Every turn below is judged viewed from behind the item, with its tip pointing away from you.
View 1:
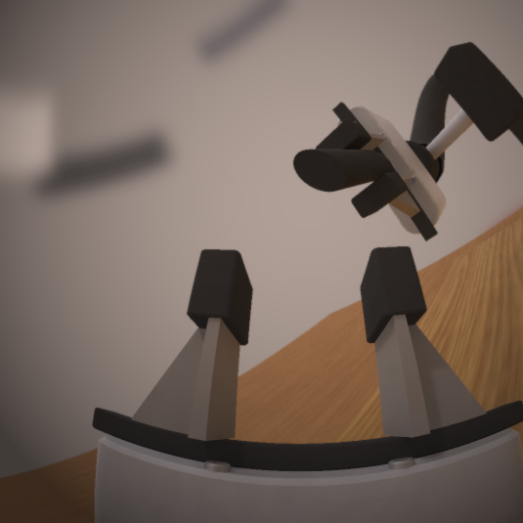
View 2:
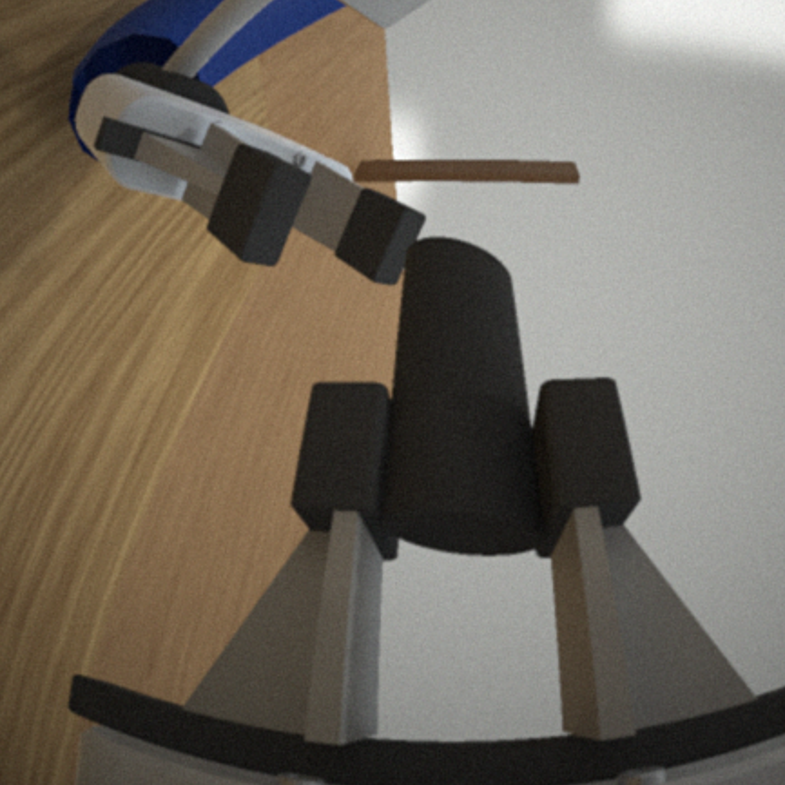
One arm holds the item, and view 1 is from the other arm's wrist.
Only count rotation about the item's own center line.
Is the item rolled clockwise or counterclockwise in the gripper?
Clockwise

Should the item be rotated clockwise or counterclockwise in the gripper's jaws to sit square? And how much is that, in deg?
31° counterclockwise
